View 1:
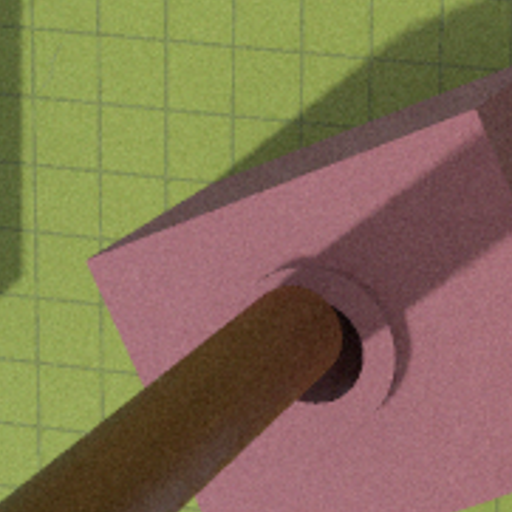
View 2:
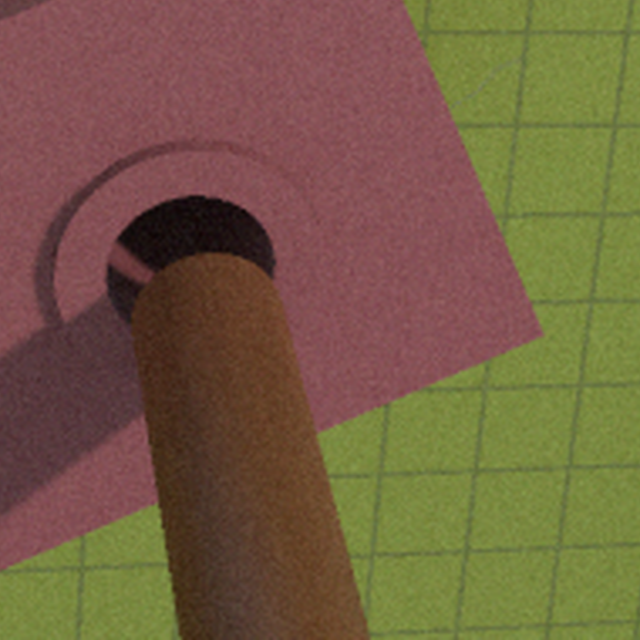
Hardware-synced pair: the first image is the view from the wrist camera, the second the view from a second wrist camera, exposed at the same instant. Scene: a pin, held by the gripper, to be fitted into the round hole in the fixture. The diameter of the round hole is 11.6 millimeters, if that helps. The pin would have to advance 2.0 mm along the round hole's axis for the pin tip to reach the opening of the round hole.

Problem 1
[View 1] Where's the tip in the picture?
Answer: [294, 333]

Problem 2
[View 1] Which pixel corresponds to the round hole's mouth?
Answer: [310, 351]

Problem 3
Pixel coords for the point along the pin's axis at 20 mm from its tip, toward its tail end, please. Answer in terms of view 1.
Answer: [216, 400]

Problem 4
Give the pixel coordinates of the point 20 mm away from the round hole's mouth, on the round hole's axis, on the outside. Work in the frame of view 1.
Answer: [235, 419]

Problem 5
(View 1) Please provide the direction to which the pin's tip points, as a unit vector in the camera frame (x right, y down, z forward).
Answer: [0.16, -0.20, 0.97]

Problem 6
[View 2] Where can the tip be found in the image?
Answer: [207, 319]

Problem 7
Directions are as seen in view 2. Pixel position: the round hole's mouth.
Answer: [190, 270]

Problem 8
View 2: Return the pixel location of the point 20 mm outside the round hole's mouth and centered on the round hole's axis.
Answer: [226, 444]

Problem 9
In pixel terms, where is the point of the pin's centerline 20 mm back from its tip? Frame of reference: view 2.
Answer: [245, 499]

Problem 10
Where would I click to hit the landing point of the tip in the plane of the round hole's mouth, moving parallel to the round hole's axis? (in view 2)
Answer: [203, 303]

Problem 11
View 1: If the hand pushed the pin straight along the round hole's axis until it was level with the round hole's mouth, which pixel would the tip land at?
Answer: [301, 327]

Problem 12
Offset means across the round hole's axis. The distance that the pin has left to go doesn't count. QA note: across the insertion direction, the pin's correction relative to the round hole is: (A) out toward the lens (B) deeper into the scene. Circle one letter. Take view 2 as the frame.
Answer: A

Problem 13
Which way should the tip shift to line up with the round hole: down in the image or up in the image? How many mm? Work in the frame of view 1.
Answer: 2.7 mm down
